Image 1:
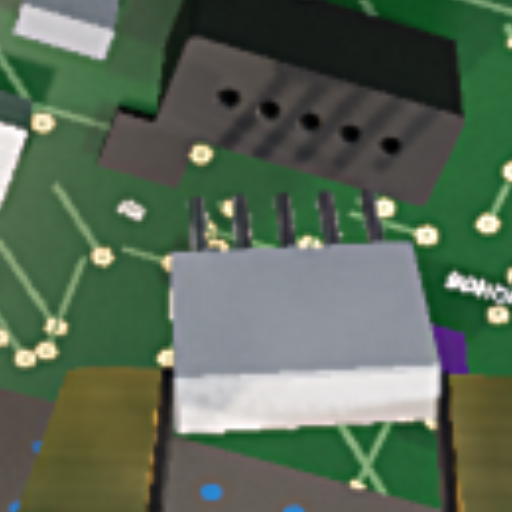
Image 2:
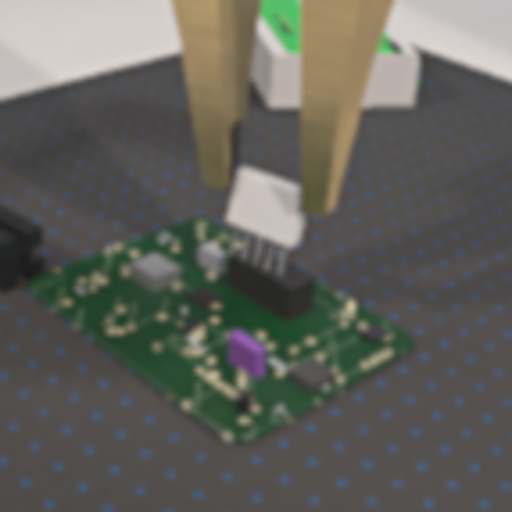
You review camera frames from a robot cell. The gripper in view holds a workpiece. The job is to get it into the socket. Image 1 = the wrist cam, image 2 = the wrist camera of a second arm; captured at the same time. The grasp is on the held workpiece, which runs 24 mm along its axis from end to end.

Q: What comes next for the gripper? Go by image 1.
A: Tilt the workpiece's rear end 6° to the left and 7° away from the viewer, pivoting on its leading end. Turn it 19° clockwise, as seen from its rear end. Shift the workpiece 0.0021 m to the right and 0.0057 m toward the viewer. Then guide it straight in.
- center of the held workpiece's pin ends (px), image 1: [282, 199]
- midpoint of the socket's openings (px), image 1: [309, 123]
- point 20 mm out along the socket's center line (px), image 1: [307, 306]
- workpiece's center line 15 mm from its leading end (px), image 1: [298, 320]
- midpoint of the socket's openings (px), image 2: [271, 264]
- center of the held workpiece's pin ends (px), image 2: [255, 263]
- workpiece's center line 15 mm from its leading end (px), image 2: [267, 211]
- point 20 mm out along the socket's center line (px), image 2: [277, 196]
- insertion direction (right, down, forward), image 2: [-0.07, 0.88, 0.46]
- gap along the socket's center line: 0.0025 m
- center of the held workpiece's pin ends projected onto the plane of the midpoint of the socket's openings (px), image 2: [254, 271]
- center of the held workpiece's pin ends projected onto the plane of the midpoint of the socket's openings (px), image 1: [282, 178]
